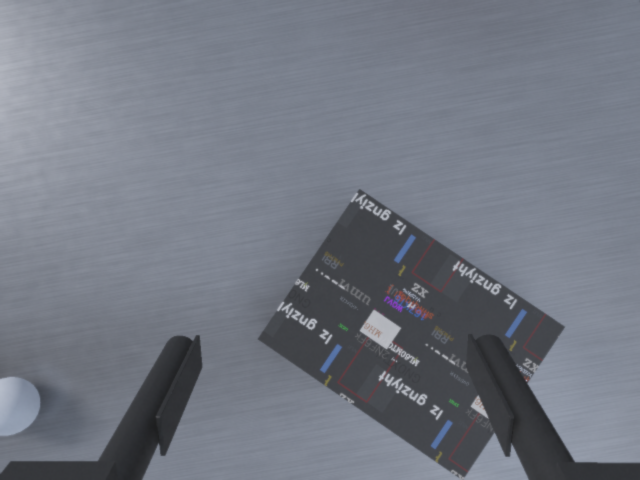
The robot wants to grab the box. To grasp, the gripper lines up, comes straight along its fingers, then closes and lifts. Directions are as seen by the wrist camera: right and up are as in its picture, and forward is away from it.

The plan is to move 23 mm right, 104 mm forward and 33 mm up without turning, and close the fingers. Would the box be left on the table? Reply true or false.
true
